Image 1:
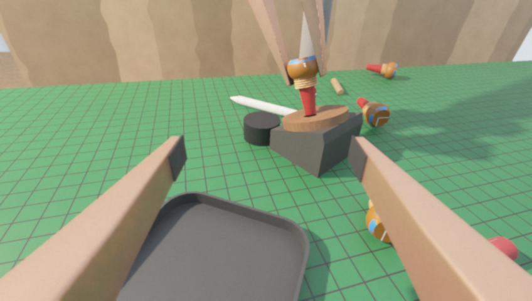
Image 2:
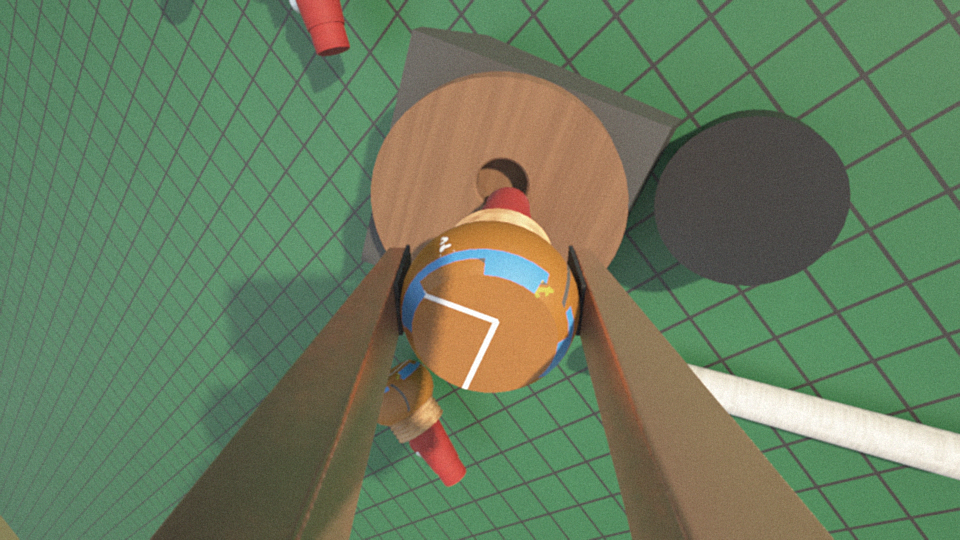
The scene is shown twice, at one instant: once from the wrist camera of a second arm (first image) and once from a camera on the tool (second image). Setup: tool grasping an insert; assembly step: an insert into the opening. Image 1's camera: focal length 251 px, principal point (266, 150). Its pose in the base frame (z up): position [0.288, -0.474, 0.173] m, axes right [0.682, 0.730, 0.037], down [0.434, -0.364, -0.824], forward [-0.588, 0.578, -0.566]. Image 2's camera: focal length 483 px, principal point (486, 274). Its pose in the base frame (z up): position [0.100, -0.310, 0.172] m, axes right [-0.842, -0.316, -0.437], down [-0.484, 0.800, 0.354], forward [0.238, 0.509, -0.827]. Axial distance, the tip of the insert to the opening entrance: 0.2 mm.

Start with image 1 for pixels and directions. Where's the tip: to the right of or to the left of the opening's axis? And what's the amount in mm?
Right, 0.7 mm
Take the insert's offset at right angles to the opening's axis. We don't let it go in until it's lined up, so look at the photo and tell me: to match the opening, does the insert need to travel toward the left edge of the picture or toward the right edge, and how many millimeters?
Toward the left edge, 0.7 mm
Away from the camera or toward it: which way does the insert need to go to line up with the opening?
toward
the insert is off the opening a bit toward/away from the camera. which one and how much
away, 6.8 mm
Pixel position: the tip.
(310, 113)
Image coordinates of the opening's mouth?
(310, 115)
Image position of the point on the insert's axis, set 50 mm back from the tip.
(303, 68)
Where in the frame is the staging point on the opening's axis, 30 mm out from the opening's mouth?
(306, 88)
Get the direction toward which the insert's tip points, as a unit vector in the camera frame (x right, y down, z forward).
[0.21, 0.92, 0.32]
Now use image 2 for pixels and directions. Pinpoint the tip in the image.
(507, 207)
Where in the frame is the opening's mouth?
(501, 185)
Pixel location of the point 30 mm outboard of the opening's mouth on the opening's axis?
(490, 230)
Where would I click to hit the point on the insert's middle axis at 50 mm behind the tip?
(490, 304)
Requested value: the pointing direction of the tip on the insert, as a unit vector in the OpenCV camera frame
[0.11, -0.50, 0.86]
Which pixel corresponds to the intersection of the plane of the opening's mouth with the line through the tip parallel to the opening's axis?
(507, 207)
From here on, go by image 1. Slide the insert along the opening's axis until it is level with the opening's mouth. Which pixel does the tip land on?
(310, 113)
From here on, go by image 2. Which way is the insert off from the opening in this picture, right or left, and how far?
Right, 3.1 mm
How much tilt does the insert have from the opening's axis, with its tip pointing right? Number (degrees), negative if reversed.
0.0
